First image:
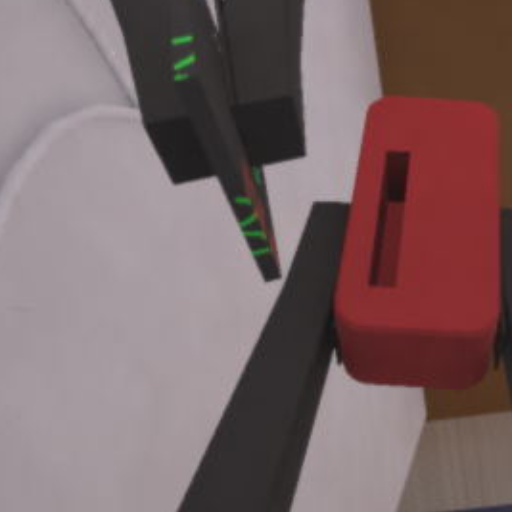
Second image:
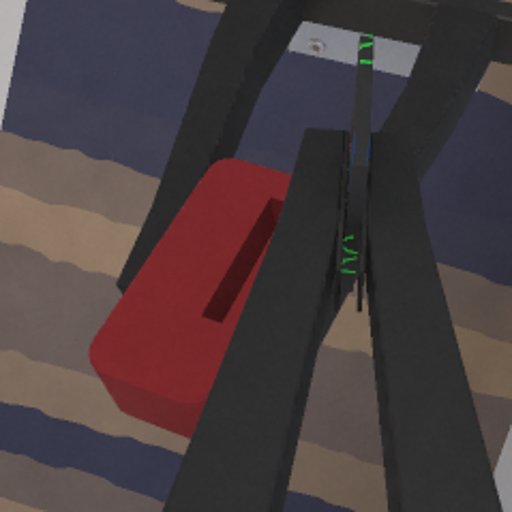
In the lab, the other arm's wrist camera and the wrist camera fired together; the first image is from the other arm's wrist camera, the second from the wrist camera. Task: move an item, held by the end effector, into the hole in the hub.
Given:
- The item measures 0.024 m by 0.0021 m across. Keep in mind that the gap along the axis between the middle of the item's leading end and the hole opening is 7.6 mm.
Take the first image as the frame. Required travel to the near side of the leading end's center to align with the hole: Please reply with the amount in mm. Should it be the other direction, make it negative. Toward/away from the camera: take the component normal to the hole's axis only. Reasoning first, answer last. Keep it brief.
The first image: leading end at (262, 209), hole at (390, 213)
The second image: leading end at (349, 227), hole at (247, 256)
Let g be the gap along the axis, d the offset away from the first image's camera, and s the offset to the right in the first image
s ≈ -17.5 mm
In the first image it looks 1.0 mm out along the axis: 0.63 g + 0.77 d + 0.11 s = 1.0
In the second image it looks 0.4 mm out along the axis: 0.56 g - 0.76 d + 0.32 s = 0.4
Solving: g = 7.5 mm, d = -2.4 mm
Answer: -2.4
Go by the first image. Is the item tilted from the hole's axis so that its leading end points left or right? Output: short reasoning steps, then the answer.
Leading end at (262, 209)
30 mm back along its center line: (186, 19)
If it were straight, that would be at (214, 18)
The difference has a component of 28.7 px left
At about 10.49 px/mm, that's 28.7 / 10.49 = 2.7 mm
Its back end leans asin(2.7 / 30) = 5° that way, so its leading end points right
Answer: right
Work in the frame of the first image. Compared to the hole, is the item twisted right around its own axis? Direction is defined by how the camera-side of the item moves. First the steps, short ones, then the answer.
Across its leading end, its midline runs from (254, 211) to (270, 207)
Matched to the hole, that would run from (254, 209) to (270, 209)
So it's rolled about 19° right
Answer: yes
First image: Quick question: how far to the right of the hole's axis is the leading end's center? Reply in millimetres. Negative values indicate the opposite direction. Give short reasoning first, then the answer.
Leading end at (262, 209), hole at (390, 213)
Gap along the axis ≈ 7.6 mm
Pushed straight in, it lands at (270, 243)
Its miss has a component of 122.7 px left
Scale that way ≈ 7.01 px/mm
Offset = 122.7 / 7.01 = 17.5 mm
Answer: -17.5
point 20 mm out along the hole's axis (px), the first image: (388, 114)
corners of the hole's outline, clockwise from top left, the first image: (386, 150), (410, 151), (395, 288), (367, 286)
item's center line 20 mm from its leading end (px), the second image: (357, 151)
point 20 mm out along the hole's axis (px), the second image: (231, 183)
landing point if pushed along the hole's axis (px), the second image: (351, 253)
